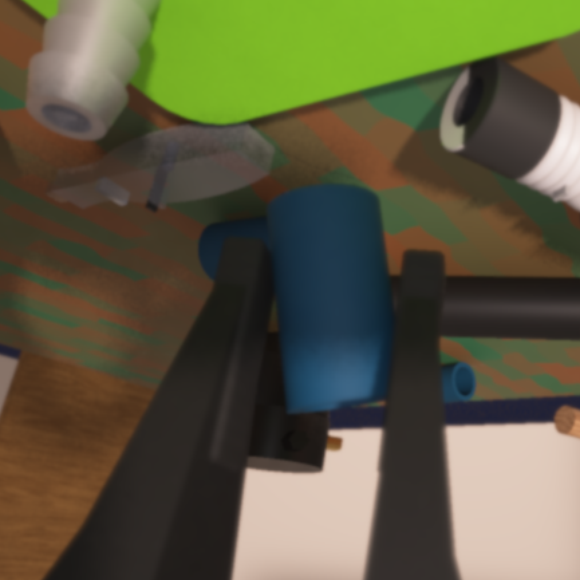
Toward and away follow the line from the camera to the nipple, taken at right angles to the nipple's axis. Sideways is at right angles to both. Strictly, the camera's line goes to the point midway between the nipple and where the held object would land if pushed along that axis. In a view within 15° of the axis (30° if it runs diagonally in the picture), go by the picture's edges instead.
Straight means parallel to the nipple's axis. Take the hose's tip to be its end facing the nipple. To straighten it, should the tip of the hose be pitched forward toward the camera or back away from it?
The tip should be pitched back away from the camera.
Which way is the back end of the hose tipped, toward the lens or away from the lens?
Away from the lens
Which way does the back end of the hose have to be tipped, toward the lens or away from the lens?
Toward the lens
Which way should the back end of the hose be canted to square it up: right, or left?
It should be canted left.
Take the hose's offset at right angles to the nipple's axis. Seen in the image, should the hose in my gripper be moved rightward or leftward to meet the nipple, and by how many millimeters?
Leftward, 31.7 mm
